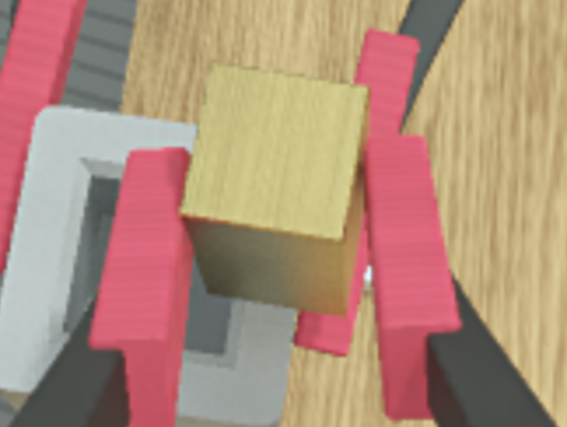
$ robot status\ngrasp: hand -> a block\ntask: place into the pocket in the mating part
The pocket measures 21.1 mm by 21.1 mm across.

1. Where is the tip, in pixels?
x=288, y=238
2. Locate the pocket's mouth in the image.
x=155, y=261
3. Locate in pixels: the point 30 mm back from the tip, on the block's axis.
x=279, y=174
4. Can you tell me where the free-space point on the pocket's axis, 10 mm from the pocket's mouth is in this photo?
x=152, y=243
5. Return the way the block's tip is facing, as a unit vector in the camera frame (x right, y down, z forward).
[0.05, 0.35, 0.94]
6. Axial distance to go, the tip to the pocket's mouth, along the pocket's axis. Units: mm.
Unclear when looking along the axis: about 0 to 14 mm. A side view would settle it.
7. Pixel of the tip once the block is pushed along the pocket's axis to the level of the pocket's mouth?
x=288, y=241
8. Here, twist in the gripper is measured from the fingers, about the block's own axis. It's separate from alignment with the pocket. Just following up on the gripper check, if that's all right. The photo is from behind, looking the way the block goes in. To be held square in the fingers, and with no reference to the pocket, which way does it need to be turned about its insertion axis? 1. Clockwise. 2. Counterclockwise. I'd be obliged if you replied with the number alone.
2
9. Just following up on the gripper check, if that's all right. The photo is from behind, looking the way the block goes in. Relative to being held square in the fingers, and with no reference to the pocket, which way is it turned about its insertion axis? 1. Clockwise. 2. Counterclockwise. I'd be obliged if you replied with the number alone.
1
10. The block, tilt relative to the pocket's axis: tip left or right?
right
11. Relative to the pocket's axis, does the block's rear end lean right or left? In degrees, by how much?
left, 4 deg
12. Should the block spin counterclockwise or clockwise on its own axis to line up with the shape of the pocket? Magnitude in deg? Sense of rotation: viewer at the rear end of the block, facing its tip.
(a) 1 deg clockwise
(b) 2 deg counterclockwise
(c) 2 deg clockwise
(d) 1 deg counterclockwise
b
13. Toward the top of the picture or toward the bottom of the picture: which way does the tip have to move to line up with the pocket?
down
